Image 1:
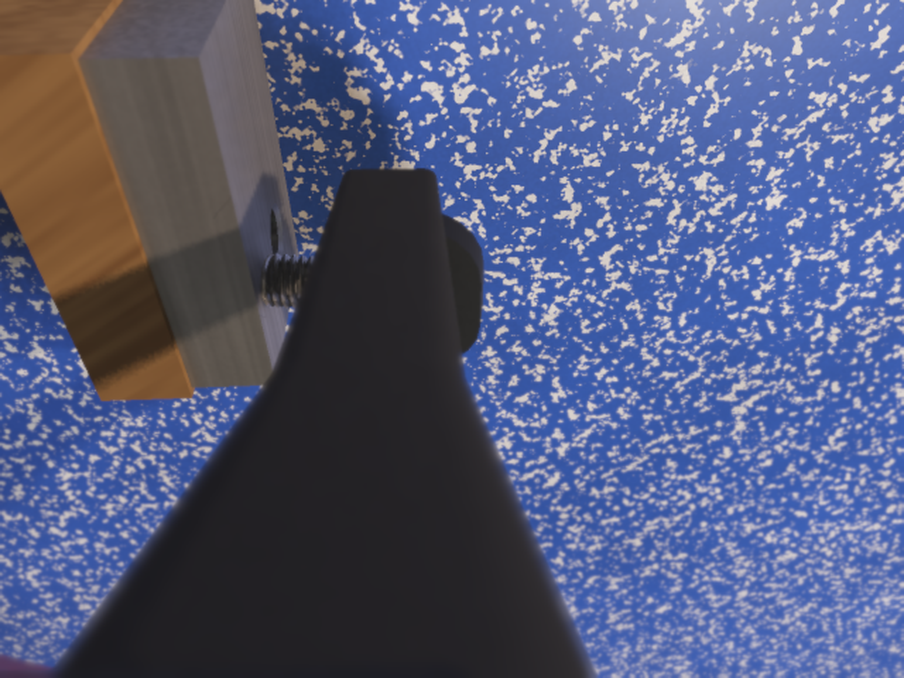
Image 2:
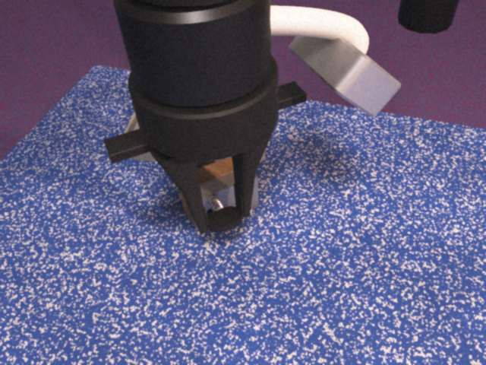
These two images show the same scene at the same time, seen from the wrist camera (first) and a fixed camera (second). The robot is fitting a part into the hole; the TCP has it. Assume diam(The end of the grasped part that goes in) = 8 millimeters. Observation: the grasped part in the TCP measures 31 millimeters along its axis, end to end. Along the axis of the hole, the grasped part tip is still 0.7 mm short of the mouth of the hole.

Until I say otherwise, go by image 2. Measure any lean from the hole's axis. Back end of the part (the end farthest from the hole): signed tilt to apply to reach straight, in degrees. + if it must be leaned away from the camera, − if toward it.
9°
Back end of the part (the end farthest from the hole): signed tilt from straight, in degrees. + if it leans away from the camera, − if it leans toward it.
-9°
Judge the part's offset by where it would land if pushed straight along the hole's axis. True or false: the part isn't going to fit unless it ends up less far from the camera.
False
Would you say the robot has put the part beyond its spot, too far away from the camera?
No
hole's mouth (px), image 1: (276, 234)
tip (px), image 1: (268, 280)
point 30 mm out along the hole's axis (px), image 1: (464, 229)
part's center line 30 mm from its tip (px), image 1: (474, 294)
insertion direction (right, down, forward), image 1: [-1.00, 0.03, -0.03]
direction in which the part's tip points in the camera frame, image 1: [-0.99, -0.07, 0.08]
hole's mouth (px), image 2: (212, 211)
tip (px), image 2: (212, 200)
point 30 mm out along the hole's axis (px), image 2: (228, 242)
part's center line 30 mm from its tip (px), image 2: (228, 226)
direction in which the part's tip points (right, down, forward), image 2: [-0.40, -0.54, 0.74]
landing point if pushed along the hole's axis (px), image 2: (212, 199)
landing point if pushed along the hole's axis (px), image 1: (264, 280)
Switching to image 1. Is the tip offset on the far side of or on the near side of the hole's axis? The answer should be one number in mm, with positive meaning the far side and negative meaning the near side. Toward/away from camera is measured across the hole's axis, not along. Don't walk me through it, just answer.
-11.3
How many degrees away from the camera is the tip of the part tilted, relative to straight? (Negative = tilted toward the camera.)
7°
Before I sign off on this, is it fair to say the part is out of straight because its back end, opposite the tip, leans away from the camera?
No
